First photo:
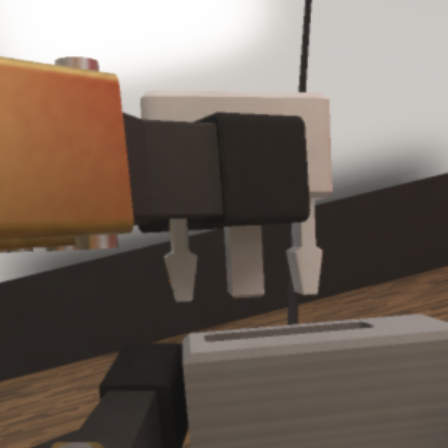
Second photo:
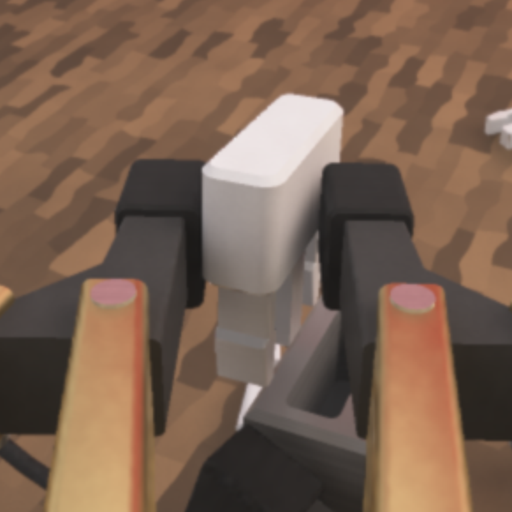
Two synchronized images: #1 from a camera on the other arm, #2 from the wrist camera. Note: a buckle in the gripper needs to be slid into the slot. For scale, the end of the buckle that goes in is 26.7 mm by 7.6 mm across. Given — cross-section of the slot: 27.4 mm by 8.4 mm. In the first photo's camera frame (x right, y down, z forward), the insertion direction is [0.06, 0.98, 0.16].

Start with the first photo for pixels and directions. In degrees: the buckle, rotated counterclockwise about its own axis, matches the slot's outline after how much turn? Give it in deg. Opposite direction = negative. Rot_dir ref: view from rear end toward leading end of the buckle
-2.5
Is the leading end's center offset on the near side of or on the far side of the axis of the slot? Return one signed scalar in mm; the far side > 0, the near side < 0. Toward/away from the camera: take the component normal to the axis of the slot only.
8.6
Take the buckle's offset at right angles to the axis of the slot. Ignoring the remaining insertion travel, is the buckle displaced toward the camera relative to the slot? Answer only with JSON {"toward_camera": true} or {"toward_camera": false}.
{"toward_camera": false}
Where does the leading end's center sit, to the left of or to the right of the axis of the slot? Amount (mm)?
Left, 6.8 mm
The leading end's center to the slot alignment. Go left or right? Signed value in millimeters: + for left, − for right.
-6.8
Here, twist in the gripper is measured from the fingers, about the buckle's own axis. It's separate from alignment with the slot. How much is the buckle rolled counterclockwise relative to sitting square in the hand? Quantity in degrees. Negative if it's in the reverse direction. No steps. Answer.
-20.1
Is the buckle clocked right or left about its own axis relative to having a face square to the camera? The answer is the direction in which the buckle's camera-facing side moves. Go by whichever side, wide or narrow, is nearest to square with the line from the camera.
Right
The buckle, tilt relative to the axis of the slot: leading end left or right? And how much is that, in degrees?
Left, 1.4 degrees
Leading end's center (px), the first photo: (245, 295)
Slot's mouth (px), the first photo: (289, 331)
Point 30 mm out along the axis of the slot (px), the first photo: (276, 141)
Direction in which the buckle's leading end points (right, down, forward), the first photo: [0.03, 0.99, 0.17]
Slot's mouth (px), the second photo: (339, 356)
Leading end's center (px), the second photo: (271, 333)
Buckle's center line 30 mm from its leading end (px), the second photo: (278, 151)
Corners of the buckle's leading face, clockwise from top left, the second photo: (274, 288), (318, 298), (266, 388), (216, 374)
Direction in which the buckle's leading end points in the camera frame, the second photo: [-0.04, 0.90, 0.43]
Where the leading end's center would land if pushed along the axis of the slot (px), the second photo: (270, 363)
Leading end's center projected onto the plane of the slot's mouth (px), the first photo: (248, 327)
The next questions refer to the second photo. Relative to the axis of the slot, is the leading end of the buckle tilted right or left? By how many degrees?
Left, 0.9 degrees
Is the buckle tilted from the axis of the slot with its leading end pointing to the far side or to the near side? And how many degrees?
Near side, 1.1 degrees
